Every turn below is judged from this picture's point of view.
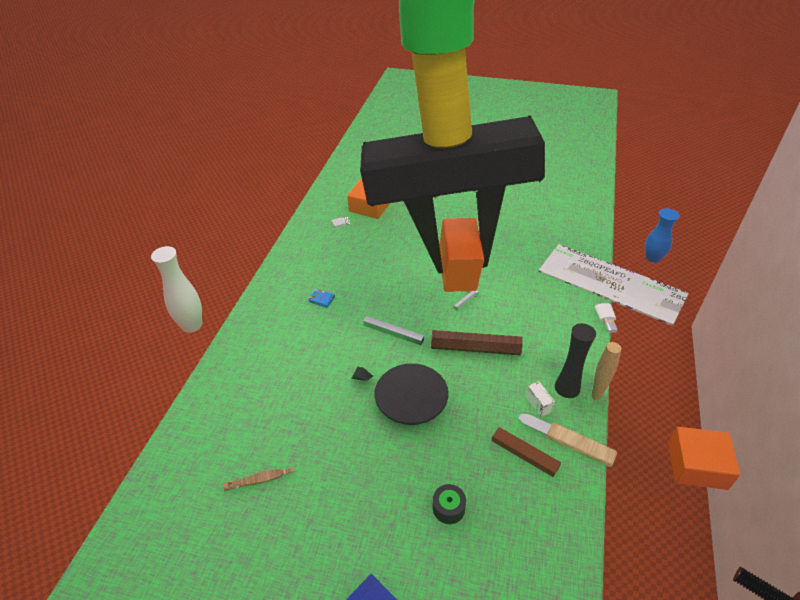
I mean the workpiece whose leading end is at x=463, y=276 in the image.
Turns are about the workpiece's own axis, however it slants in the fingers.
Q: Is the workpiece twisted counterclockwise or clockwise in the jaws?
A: clockwise
